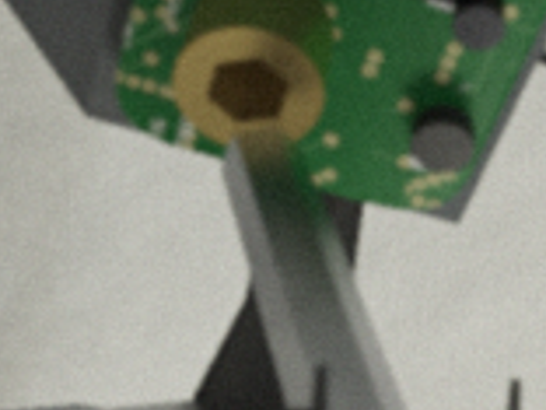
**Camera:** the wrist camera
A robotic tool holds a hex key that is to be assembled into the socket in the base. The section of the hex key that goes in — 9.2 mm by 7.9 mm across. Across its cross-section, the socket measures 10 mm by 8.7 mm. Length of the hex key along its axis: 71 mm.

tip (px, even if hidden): (260, 156)
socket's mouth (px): (248, 91)
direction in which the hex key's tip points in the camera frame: [-0.24, -0.44, 0.86]

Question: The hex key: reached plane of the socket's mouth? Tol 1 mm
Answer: no
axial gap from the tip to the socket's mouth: 8.1 mm
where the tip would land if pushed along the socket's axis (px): (270, 111)

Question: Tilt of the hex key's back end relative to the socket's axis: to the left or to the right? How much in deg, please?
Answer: 16° right

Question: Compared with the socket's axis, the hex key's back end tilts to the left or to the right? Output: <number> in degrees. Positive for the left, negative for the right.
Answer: -16

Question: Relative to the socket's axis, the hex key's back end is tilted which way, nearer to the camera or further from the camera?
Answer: nearer

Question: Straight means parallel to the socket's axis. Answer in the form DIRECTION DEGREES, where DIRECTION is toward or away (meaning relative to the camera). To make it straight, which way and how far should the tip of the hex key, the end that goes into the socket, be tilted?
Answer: toward 12

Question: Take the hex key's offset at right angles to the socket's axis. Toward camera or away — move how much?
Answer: 2.0 mm toward the camera.

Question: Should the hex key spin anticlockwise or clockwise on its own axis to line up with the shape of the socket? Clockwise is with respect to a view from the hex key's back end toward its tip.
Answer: anticlockwise

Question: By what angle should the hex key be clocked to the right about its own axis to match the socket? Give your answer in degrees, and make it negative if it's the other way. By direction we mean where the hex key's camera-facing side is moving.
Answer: -5
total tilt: 21°
